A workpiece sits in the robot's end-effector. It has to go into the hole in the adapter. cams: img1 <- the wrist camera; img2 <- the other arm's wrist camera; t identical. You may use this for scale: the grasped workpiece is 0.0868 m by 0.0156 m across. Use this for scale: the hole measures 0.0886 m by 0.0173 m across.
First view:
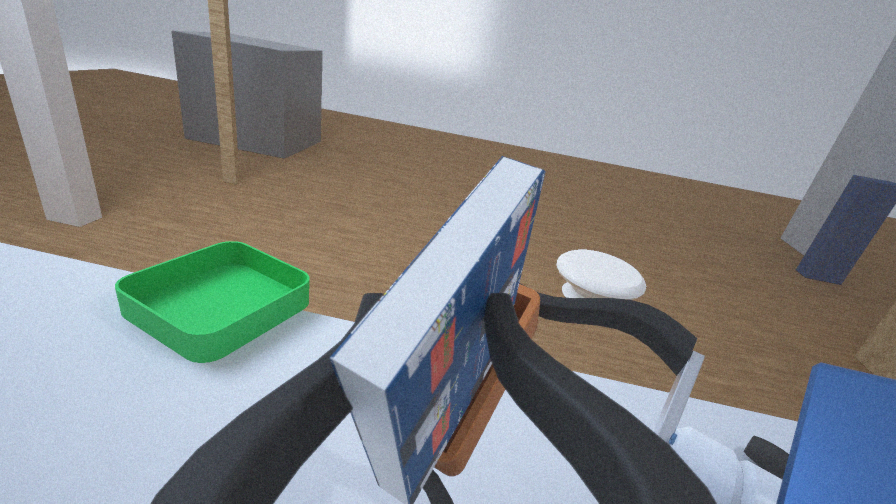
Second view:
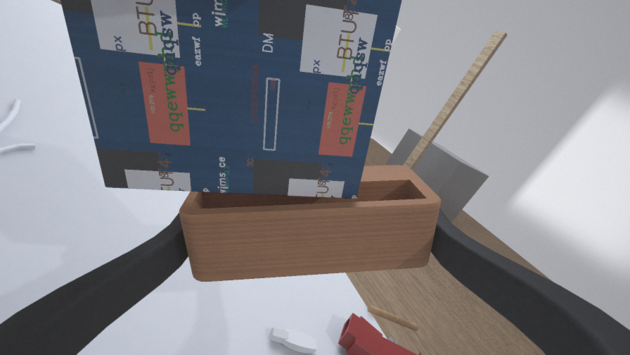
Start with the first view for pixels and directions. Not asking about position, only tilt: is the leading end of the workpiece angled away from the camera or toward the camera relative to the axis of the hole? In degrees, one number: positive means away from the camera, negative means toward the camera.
-2
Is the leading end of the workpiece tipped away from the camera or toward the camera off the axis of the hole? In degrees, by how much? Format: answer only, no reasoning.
toward, 2°
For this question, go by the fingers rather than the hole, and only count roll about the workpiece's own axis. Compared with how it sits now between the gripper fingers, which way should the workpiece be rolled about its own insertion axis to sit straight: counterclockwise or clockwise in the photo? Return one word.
counterclockwise
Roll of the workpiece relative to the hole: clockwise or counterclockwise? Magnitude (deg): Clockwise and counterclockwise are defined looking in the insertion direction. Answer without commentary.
counterclockwise, 1°
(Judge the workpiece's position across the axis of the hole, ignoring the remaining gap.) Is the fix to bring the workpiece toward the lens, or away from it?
Away from the lens, 20.3 mm.
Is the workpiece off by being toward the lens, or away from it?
Toward the lens, 20.3 mm.
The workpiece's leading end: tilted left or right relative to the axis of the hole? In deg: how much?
left, 8°
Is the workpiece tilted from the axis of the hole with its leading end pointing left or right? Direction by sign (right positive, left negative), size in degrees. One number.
-8
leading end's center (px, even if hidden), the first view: (450, 403)
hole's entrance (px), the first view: (477, 359)
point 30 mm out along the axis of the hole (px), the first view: (473, 330)
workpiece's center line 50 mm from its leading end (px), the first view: (453, 346)
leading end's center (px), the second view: (241, 183)
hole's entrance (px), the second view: (310, 193)
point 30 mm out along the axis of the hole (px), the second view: (310, 117)
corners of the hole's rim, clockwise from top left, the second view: (200, 187), (409, 179), (427, 198), (188, 209)
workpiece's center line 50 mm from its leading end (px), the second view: (242, 39)
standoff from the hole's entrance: 5.5 mm
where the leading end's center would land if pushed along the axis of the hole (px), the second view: (242, 196)
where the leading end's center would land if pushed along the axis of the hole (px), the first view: (451, 407)
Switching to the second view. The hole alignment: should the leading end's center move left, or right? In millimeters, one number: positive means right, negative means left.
26.2
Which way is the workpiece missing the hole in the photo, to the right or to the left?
It's missing it to the left.
